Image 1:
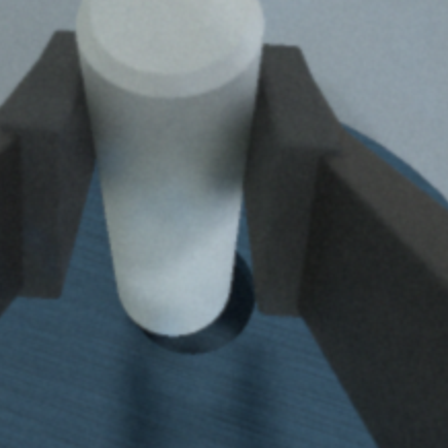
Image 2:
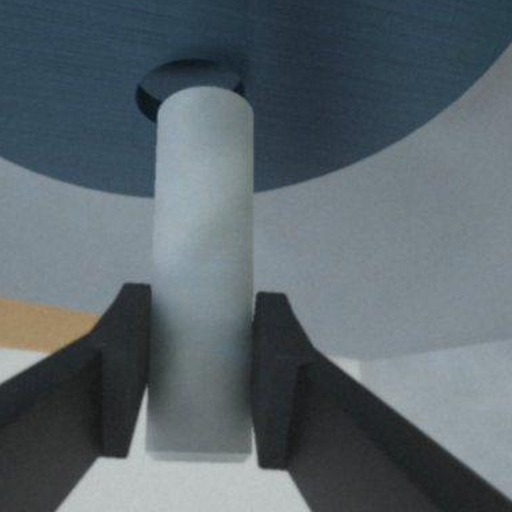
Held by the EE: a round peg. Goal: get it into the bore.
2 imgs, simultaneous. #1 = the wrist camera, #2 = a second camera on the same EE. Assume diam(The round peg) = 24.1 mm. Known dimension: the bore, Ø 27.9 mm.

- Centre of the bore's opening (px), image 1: (192, 292)
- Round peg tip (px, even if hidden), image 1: (173, 284)
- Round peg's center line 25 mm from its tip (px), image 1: (172, 232)
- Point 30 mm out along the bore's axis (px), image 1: (186, 229)
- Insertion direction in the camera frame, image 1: [0.08, 0.55, 0.83]
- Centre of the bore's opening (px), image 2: (190, 98)
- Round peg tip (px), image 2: (205, 111)
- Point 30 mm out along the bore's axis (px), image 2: (193, 208)
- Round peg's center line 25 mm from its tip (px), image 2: (203, 203)
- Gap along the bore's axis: 4 mm
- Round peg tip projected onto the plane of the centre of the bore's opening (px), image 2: (205, 98)
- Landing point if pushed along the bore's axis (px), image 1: (174, 291)

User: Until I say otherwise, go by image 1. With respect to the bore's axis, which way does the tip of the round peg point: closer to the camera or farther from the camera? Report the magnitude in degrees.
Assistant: 1 degree farther

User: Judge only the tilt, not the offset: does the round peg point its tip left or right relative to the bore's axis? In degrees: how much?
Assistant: 3 degrees left

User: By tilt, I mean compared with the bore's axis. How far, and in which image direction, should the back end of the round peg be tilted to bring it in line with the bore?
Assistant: 3° to the left

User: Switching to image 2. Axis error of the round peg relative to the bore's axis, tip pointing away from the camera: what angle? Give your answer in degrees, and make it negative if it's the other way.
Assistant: 0
